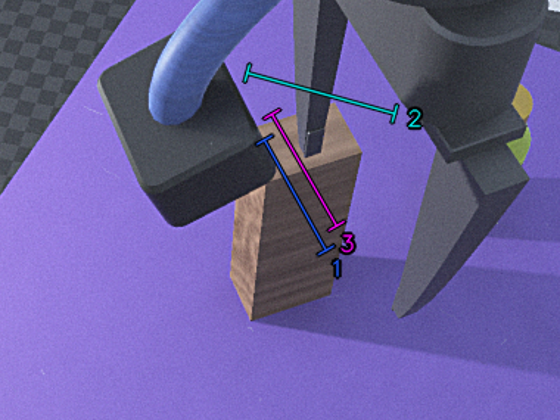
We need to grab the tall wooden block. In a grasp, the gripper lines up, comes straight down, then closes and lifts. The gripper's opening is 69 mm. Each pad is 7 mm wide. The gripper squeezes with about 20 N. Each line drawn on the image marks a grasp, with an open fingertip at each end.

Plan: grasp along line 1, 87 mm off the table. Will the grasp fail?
No.
